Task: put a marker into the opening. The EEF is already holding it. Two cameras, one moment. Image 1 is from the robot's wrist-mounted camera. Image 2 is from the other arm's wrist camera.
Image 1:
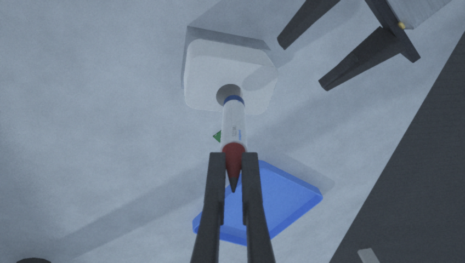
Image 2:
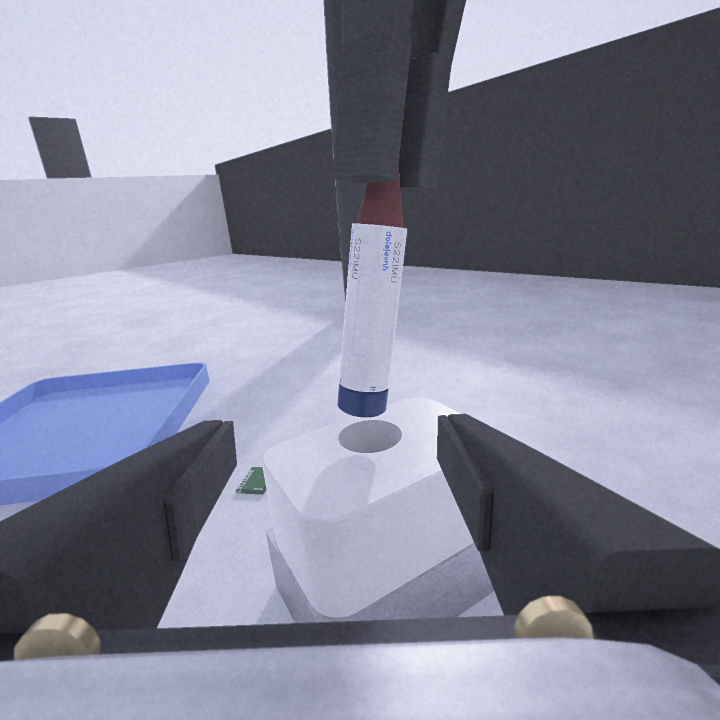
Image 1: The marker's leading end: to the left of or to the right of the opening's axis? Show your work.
Leading end at (234, 103), opening at (229, 95)
Gap along the axis ≈ 11.7 mm
Pushed straight in, it lands at (231, 96)
Its miss has a component of 1.8 px right
Scale that way ≈ 1.12 px/mm
Offset = 1.8 / 1.12 = 1.6 mm
Answer: right
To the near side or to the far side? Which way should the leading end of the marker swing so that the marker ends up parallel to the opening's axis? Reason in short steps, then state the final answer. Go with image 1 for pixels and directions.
If it were straight, the marker would be seen about 34° from end-on
It's seen about 29° from end-on
Its tail end leans 34 - 29 = 5° to the near side, so its leading end points to the far side
Answer: near side
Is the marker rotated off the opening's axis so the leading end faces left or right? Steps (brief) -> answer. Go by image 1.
Leading end at (234, 103)
50 mm back along its center line: (233, 138)
If it were straight, that would be at (246, 141)
The difference has a component of 11.2 px left
At about 1.42 px/mm, that's 11.2 / 1.42 = 7.9 mm
Its tail end leans asin(7.9 / 50) = 9° that way, so its leading end points right
Answer: right
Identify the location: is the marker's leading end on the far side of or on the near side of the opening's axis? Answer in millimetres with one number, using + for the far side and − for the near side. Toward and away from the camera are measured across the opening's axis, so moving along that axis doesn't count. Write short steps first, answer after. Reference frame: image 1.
Image 1: leading end at (234, 103), opening at (229, 95)
Image 2: leading end at (361, 408), opening at (369, 435)
Let g be the gap along the axis, d the offset away from image 1's camera, and s the offset to the right in image 1
s ≈ 1.6 mm
In image 1 it looks 7.6 mm out along the axis: 0.53 g + 0.85 d - 0.01 s = 7.6
In image 2 it looks 9.9 mm out along the axis: 0.86 g + 0.26 d - 0.43 s = 9.9
Solving: g = 11.8 mm, d = 1.6 mm
Answer: 1.6
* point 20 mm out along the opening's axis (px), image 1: (233, 108)
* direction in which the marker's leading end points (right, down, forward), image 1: [-0.01, -0.56, 0.83]
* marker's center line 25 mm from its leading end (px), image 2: (368, 342)
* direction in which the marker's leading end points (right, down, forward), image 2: [-0.09, 0.96, 0.27]
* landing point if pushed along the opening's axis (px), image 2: (364, 436)
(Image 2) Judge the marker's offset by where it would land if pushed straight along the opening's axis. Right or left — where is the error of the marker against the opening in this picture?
Left
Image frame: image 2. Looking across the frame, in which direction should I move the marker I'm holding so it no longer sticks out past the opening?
To the right.
